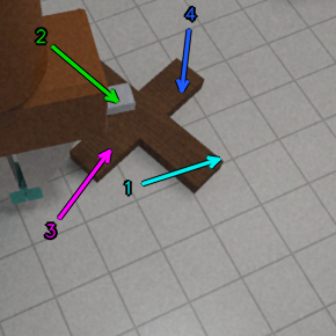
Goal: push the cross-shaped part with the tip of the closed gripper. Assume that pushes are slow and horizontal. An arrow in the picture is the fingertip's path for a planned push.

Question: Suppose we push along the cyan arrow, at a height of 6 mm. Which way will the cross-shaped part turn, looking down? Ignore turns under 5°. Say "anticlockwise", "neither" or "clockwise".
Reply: anticlockwise
